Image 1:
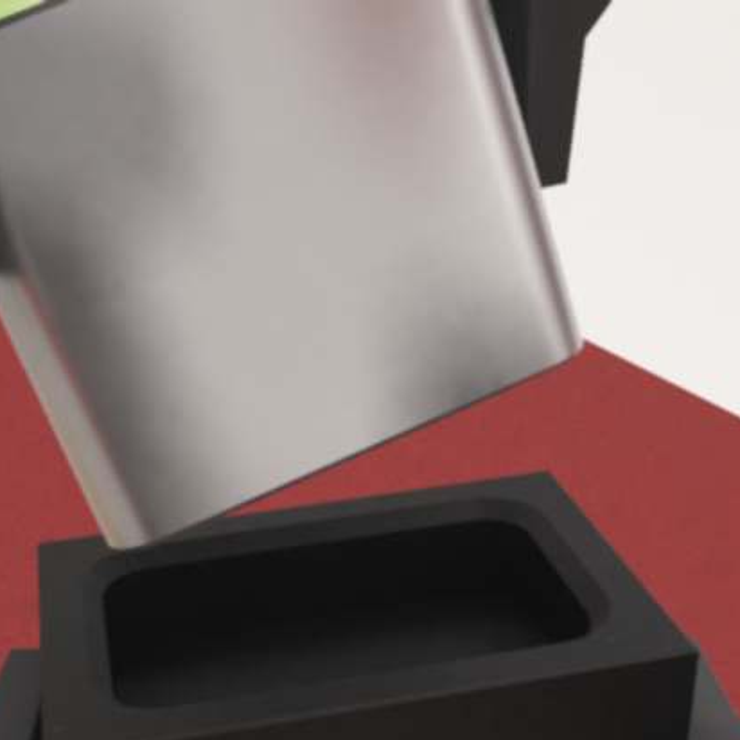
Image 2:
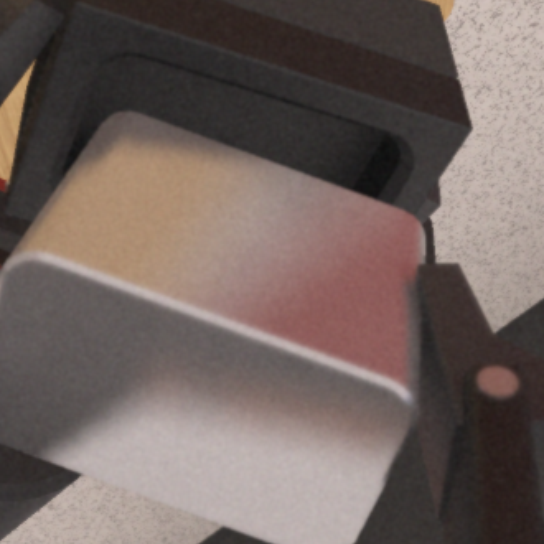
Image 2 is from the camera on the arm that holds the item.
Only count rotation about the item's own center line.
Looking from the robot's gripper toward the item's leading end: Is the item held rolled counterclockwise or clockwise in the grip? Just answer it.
Clockwise
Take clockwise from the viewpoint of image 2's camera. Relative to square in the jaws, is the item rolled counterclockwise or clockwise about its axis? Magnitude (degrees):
Clockwise, 19 degrees
